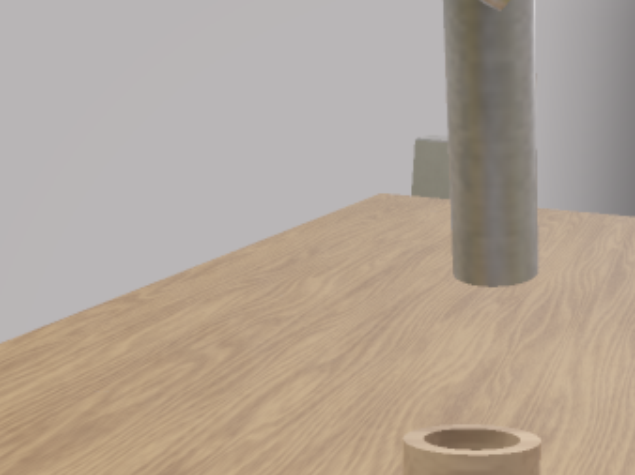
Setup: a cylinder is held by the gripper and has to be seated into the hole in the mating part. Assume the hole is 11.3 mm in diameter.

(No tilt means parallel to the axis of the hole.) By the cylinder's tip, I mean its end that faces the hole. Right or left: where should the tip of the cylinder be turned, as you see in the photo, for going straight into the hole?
left
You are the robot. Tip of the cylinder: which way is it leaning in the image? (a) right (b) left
a
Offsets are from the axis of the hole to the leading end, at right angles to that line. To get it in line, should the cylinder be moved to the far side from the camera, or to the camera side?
To the camera side, 21.4 mm.
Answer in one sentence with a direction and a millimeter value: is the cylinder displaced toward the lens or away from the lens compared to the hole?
It is displaced 21.4 mm away from the lens.
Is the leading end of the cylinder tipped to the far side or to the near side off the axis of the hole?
far side
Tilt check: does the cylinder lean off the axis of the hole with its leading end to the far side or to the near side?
far side
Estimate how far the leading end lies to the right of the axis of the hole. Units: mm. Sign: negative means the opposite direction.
2.4
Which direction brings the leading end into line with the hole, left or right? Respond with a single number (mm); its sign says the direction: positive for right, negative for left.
-2.4
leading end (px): (495, 272)
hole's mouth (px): (472, 439)
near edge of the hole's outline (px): (471, 450)
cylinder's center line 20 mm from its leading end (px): (491, 115)
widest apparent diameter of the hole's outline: 97 px
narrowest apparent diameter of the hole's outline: 21 px
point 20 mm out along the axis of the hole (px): (475, 266)
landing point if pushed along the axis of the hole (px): (492, 402)
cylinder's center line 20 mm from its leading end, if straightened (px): (499, 110)
